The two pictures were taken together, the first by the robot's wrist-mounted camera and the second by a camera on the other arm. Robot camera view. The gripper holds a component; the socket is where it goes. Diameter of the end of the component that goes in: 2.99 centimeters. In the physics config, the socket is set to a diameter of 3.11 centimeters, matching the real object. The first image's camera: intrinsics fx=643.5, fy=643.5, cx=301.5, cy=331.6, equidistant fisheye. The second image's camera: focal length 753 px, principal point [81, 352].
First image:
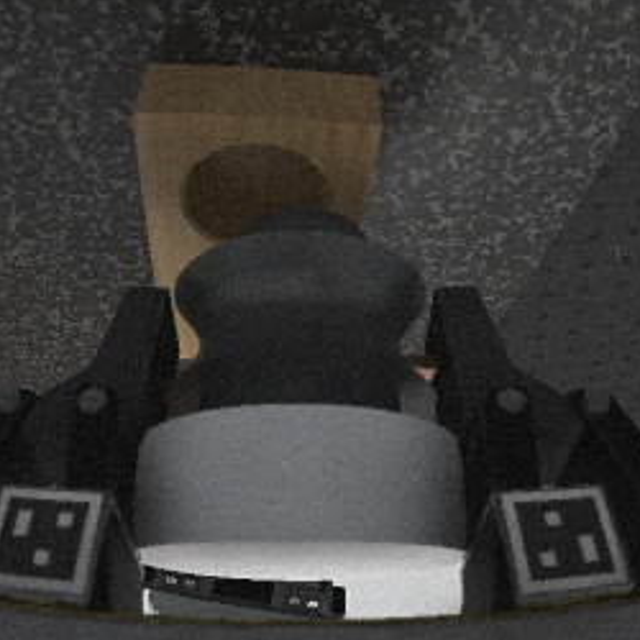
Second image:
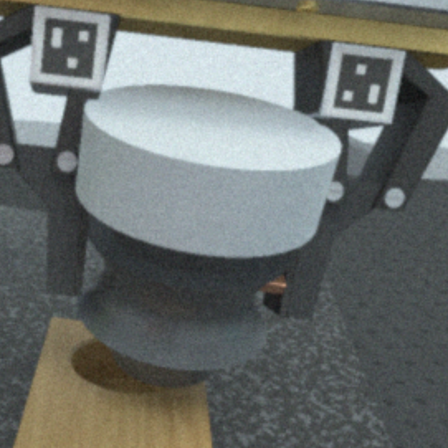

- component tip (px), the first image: [300, 248]
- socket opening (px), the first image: [256, 202]
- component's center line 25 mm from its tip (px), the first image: [299, 355]
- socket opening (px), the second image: [125, 363]
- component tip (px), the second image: [163, 356]
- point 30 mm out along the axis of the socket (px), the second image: [141, 266]
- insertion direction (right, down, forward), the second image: [-0.11, 0.87, 0.47]
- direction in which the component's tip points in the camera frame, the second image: [-0.11, 0.82, 0.56]
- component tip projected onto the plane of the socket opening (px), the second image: [159, 378]
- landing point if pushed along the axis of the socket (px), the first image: [300, 224]

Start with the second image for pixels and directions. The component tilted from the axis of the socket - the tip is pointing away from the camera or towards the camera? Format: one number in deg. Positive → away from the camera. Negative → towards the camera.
6

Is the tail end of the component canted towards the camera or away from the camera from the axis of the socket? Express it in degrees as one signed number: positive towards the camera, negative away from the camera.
6

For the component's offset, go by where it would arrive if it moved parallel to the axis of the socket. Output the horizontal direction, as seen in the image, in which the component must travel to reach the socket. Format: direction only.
left

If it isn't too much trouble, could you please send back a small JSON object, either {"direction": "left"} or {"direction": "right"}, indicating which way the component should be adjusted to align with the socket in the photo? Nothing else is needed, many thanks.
{"direction": "left"}

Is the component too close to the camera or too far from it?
Too close

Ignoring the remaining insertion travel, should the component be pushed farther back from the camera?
Yes.

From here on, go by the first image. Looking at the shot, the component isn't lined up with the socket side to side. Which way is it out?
Right

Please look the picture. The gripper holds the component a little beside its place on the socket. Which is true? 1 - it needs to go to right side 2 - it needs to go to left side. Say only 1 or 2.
2
